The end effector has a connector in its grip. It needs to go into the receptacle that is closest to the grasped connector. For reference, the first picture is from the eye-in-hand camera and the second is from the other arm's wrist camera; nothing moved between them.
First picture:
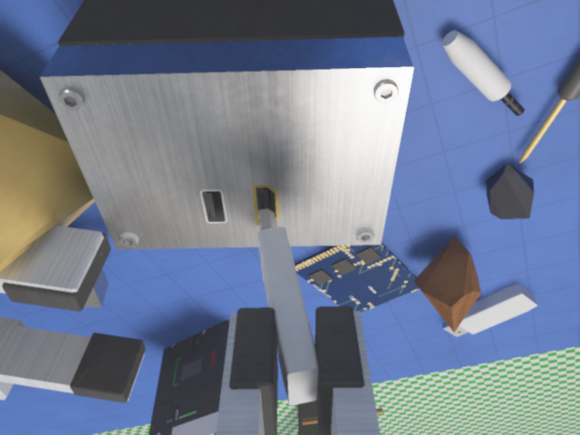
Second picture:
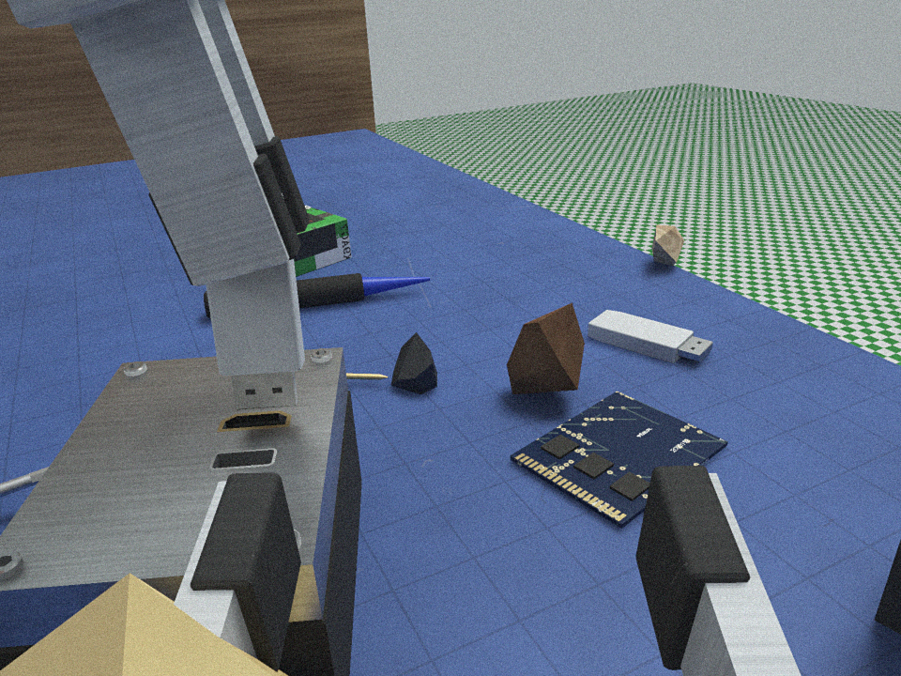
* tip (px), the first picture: (267, 225)
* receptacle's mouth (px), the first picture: (266, 205)
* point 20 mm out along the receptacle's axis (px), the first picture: (264, 261)
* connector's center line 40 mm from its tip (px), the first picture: (295, 351)
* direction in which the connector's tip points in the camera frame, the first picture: [-0.19, -0.72, 0.66]
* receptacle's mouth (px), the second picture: (255, 420)
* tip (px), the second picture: (267, 404)
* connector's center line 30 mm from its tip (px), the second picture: (251, 280)
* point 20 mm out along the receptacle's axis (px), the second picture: (240, 347)
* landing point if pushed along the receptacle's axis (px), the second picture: (270, 419)
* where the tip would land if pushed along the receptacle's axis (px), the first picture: (267, 214)
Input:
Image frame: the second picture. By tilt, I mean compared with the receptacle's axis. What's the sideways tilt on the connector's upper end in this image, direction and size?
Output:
Right, 3.2°
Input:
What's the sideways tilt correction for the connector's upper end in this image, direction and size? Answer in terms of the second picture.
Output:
Left, 3.2°
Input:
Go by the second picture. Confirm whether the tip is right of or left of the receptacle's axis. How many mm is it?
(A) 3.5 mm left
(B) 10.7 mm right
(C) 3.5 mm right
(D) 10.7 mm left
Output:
C
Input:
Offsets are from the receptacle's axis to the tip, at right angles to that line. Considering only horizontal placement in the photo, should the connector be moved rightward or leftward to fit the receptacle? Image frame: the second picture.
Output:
It should be moved leftward.
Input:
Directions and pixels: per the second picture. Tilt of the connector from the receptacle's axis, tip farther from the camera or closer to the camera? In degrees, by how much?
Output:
closer, 10.1 degrees
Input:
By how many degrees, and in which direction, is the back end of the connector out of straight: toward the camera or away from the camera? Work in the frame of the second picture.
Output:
10.1°, away from the camera
